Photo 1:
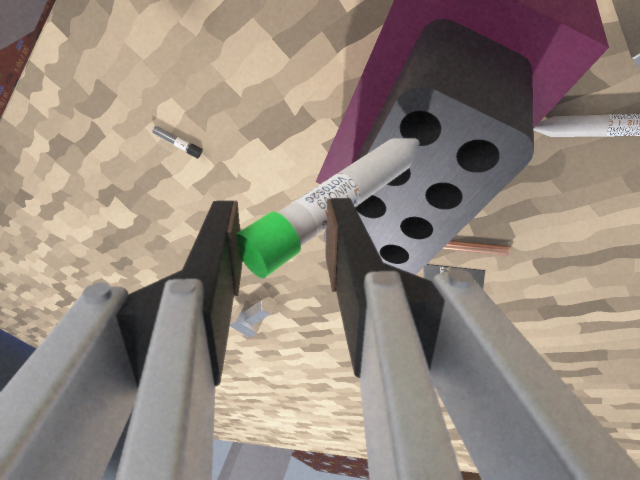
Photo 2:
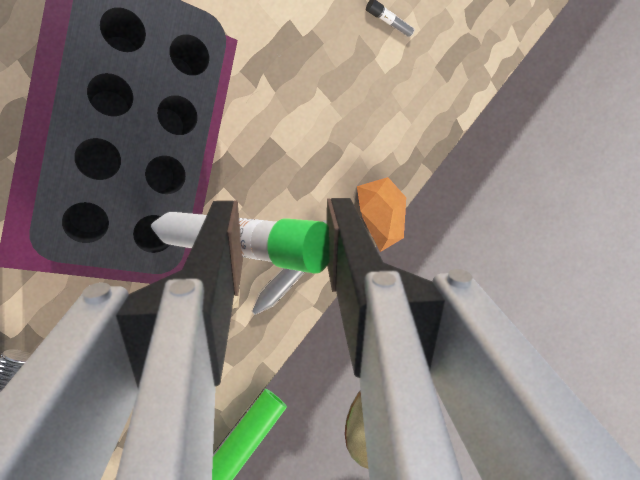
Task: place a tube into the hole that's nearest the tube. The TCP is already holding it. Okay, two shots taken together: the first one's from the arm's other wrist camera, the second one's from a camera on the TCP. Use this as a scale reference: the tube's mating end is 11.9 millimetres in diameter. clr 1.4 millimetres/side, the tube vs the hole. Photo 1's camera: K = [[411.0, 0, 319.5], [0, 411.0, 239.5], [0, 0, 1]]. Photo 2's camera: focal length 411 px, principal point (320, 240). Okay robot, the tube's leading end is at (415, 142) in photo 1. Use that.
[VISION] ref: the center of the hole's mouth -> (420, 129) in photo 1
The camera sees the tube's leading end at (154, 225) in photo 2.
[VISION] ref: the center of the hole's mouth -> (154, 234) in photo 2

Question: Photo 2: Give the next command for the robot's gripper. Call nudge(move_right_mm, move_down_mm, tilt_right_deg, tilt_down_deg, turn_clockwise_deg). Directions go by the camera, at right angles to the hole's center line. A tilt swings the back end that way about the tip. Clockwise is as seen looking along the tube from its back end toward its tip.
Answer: nudge(-0.1, 3.5, -27, -1, 0)
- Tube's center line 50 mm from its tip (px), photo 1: (318, 209)
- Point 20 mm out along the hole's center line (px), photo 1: (410, 163)
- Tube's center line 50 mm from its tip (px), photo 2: (249, 238)
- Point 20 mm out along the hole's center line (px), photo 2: (160, 240)
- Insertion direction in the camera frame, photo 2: [-0.46, -0.13, 0.88]
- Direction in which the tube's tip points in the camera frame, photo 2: [-0.81, -0.10, 0.57]
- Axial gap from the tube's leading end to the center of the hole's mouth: 3.5 mm
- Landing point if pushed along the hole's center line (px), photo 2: (153, 225)
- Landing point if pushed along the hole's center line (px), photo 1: (417, 136)
